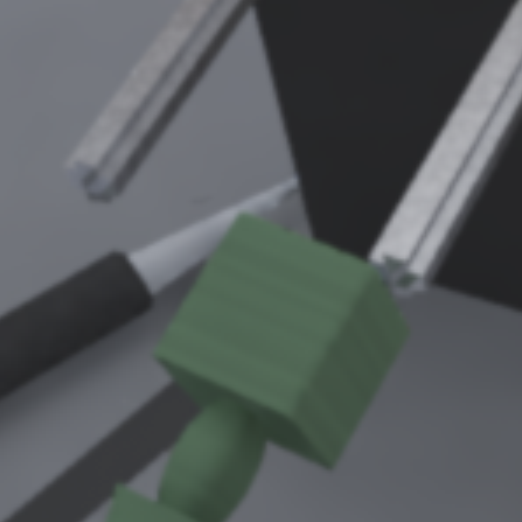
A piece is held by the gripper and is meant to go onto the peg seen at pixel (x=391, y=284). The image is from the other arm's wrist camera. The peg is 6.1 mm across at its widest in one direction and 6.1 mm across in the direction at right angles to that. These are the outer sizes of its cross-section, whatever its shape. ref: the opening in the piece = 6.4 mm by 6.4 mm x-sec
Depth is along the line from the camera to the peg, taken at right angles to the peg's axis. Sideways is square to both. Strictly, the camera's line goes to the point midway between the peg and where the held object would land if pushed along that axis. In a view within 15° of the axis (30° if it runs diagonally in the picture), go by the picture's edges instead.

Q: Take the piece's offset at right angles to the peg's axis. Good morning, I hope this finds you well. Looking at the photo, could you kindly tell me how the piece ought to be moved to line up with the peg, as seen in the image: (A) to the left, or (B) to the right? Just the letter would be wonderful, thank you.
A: B

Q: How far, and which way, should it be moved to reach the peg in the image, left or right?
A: 6.0 mm right

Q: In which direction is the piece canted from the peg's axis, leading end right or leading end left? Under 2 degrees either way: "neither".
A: neither

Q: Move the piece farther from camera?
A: Yes

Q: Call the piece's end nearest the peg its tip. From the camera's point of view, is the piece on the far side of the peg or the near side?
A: The near side

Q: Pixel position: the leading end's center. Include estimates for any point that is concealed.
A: [328, 271]

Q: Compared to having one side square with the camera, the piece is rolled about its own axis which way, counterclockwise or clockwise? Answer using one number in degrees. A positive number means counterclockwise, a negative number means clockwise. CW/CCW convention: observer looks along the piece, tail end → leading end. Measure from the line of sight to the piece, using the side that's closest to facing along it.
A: 26

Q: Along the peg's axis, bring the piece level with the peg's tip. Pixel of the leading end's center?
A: [378, 186]

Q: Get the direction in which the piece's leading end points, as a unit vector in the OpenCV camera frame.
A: [0.46, -0.85, 0.26]

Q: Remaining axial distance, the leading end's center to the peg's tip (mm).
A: 11.0 mm

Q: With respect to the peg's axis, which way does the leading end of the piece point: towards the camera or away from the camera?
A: towards

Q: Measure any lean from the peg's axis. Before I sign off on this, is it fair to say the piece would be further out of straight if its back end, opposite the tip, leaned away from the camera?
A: Yes

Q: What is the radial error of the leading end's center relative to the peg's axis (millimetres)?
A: 15.9 mm
